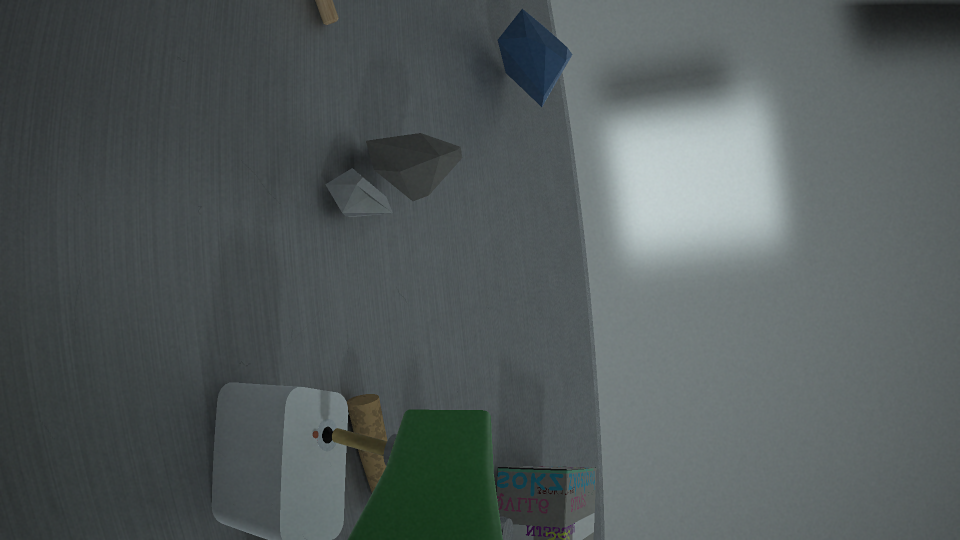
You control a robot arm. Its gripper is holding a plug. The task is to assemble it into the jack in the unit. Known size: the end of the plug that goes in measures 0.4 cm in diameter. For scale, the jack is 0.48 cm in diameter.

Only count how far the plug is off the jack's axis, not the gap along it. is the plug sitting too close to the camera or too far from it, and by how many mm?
too close to the camera, 1 mm
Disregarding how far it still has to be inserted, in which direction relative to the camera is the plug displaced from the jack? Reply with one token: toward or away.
toward
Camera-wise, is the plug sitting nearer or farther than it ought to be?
nearer
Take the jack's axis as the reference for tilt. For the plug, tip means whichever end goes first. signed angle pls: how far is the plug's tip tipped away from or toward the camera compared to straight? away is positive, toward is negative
-6°
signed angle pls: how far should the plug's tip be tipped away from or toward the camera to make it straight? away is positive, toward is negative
+6°
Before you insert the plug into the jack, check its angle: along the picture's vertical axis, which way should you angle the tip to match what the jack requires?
Down
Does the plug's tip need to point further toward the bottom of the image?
Yes
